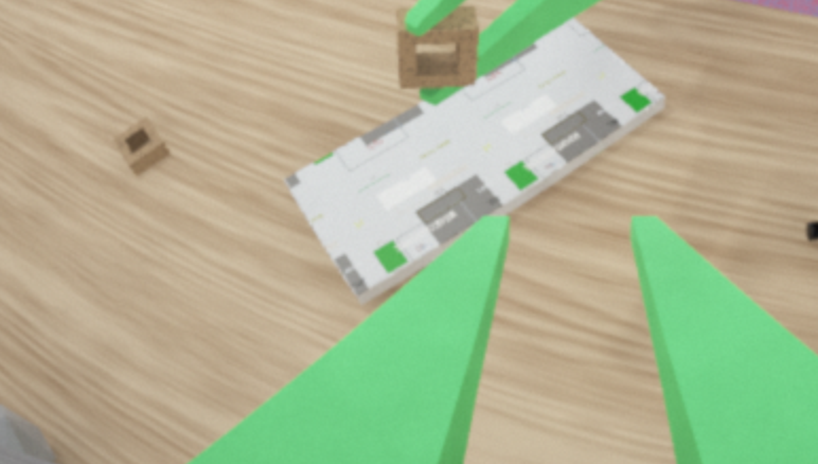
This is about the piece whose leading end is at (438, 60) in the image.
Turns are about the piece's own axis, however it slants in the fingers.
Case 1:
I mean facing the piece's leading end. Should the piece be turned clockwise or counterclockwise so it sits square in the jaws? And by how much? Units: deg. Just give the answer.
7° counterclockwise
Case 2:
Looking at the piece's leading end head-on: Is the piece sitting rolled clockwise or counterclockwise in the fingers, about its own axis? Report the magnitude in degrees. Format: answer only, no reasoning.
7° clockwise
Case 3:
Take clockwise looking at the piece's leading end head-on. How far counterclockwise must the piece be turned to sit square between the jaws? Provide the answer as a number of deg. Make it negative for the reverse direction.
7
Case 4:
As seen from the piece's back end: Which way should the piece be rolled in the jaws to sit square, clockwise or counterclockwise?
clockwise
